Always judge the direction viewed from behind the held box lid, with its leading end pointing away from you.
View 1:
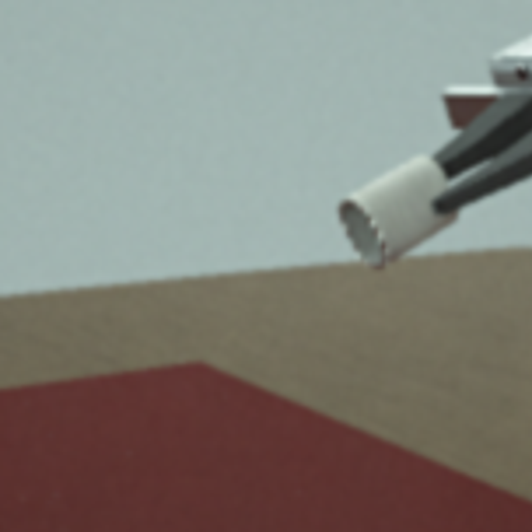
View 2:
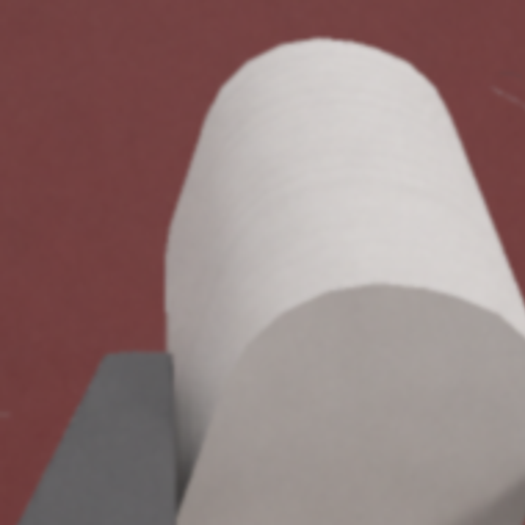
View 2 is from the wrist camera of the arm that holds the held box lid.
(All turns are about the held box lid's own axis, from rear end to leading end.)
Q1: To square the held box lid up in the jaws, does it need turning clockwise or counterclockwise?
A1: Counterclockwise
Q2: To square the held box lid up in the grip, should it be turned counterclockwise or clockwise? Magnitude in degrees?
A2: 15° counterclockwise
